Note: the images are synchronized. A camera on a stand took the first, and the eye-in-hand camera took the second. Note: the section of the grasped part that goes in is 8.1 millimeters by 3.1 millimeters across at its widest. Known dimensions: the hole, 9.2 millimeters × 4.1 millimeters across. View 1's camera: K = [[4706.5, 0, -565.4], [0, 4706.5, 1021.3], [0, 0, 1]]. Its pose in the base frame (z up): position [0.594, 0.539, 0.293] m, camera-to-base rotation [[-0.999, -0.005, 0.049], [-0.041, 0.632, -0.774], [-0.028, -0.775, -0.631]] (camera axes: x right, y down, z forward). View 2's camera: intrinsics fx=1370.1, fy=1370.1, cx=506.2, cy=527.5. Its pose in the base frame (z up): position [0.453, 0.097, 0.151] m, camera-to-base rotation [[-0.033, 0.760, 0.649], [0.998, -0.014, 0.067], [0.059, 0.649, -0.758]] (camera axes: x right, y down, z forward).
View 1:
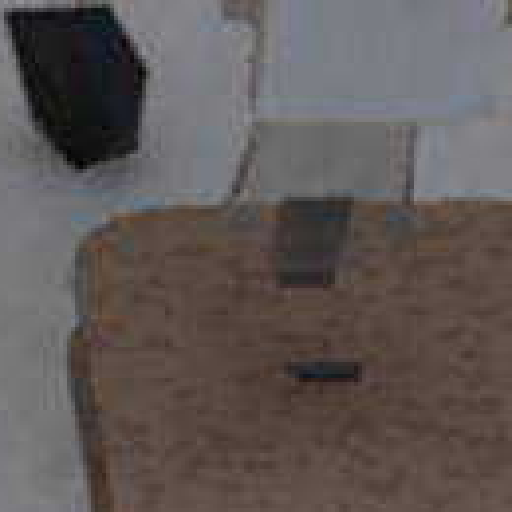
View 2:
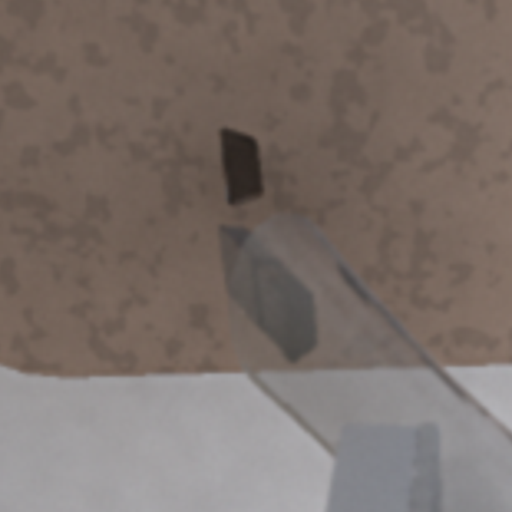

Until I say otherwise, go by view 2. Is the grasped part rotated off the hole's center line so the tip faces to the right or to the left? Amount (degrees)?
29.7° left
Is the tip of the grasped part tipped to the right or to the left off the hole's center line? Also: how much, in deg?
29.7° left
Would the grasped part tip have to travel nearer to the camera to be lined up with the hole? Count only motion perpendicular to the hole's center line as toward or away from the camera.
yes
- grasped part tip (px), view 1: [304, 275]
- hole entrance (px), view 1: [326, 372]
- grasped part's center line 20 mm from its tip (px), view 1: [323, 182]
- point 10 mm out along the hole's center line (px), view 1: [334, 295]
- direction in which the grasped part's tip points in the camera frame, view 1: [0.07, 0.35, 0.93]
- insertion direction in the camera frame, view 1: [0.03, 0.78, 0.63]
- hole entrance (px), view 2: [241, 167]
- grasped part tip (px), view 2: [235, 255]
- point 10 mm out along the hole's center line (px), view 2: [233, 212]
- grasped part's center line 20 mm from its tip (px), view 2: [328, 352]
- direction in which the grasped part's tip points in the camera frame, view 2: [-0.56, -0.57, 0.60]
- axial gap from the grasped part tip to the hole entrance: 12.5 mm
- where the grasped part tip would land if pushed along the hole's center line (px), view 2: [245, 198]
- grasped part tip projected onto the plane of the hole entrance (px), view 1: [294, 373]
